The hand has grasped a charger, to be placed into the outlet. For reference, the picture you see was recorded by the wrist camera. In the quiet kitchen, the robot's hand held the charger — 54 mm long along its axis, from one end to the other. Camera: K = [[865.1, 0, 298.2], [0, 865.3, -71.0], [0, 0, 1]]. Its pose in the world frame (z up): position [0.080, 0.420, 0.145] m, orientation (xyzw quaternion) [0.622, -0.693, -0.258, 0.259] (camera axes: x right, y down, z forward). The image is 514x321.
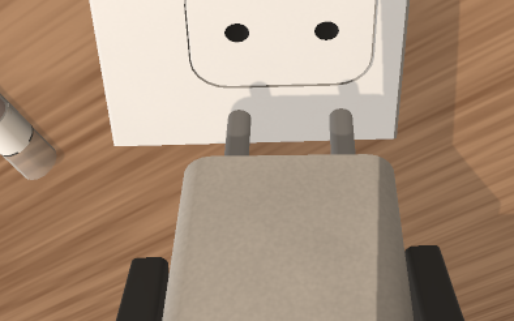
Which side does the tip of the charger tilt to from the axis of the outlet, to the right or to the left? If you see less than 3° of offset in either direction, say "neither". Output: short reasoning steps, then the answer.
Tip at (290, 116)
30 mm back along its center line: (289, 246)
If it were straight, that would be at (295, 255)
The difference has a component of 6.3 px to the left
At about 6.3 px/mm, that's 6.3 / 6.3 = 1.0 mm
Its rear end leans asin(1.0 / 30) = 2° that way, so its tip points to the right
=> neither
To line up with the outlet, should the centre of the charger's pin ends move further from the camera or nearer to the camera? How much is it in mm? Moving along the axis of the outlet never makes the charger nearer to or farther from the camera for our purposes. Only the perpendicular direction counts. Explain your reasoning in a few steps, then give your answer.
Tip at (290, 116), outlet at (281, 31)
Gap along the axis ≈ 24.4 mm
Pushed straight in, it lands at (286, 30)
Its miss has a component of 1.3 px nearer to the camera
Scale that way ≈ 3.59 px/mm
Offset = 1.3 / 3.59 = 0.4 mm
=> further, 0.4 mm
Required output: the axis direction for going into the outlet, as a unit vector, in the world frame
[-0.15, 0.02, -0.99]
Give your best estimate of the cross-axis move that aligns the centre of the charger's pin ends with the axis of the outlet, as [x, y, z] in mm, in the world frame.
[-0.3, 1.1, 0.1]
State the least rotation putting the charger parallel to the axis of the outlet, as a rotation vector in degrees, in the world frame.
[2, -4, 0]
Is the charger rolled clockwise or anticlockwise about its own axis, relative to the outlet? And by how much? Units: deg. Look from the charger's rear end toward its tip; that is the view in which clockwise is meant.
anticlockwise, 1°
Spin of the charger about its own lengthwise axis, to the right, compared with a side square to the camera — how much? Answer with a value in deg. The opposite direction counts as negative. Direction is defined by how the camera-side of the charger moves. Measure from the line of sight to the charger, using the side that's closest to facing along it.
-1
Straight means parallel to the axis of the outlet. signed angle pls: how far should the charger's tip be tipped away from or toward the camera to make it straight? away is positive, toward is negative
-4°
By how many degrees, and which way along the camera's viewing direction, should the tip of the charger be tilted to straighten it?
4° toward the camera
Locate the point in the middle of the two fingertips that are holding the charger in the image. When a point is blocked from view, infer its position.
(287, 281)
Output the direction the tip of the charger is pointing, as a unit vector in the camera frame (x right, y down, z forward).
[0.00, -0.50, 0.87]
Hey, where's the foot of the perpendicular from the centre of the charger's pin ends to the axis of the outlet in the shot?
(284, 117)
